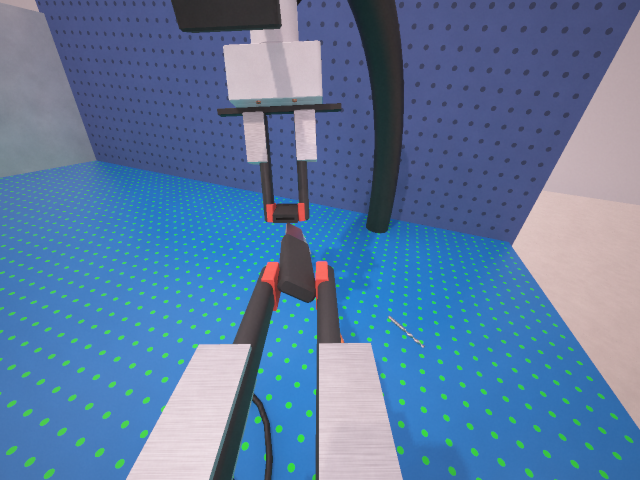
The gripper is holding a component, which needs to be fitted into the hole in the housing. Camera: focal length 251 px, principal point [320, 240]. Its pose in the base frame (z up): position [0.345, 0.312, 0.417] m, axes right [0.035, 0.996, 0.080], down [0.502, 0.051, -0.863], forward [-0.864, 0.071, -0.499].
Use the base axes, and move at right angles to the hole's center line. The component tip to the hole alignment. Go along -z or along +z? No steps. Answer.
+z
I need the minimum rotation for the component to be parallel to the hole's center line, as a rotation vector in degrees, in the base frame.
[1, 5, -6]
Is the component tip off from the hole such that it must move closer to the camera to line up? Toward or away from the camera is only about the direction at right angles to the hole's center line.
yes
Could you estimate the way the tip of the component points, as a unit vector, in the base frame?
[-0.98, -0.06, -0.18]
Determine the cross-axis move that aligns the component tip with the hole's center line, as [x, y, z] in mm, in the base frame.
[-1.0, -9.7, 6.9]
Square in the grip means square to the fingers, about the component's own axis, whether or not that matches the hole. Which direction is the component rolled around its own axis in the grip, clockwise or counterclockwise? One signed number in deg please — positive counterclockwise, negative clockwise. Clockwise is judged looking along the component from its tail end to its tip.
-31
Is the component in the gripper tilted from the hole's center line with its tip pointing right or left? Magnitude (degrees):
4° left
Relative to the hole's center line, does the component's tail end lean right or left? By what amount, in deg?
4° right
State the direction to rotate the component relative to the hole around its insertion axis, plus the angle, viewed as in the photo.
counterclockwise, 32°
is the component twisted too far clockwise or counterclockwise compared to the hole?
clockwise
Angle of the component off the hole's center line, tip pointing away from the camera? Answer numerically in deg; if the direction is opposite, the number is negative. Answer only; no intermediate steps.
7
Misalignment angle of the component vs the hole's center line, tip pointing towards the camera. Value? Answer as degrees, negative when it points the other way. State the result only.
-7
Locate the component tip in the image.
[294, 225]
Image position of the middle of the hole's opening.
[285, 218]
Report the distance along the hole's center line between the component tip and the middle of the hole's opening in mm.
Can't tell exactly at this size: roughly 0 to 24 mm. A closer look would help.
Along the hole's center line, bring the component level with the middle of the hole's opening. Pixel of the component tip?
[294, 225]
